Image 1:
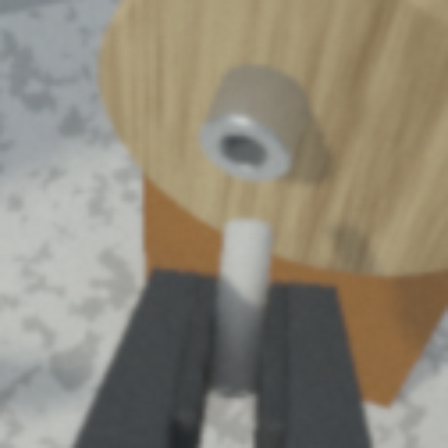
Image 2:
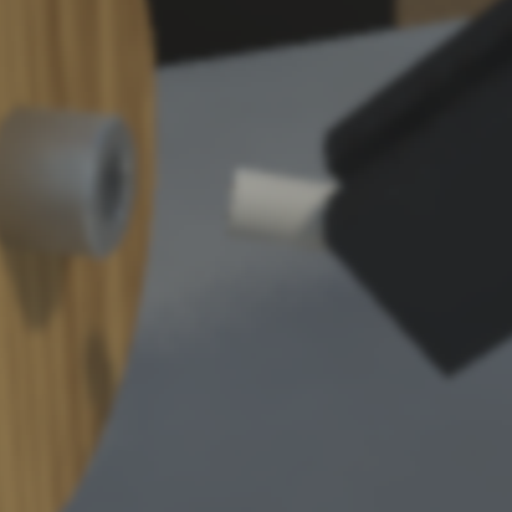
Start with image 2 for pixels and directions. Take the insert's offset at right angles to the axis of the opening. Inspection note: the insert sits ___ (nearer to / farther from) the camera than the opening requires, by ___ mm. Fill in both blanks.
Farther from, 4.5 mm
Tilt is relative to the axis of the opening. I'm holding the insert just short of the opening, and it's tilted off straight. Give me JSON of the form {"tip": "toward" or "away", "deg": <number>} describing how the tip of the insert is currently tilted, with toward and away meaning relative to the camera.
{"tip": "toward", "deg": 16}
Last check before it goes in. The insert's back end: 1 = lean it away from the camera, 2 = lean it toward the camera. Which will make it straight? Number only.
2
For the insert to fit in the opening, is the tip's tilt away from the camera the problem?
No
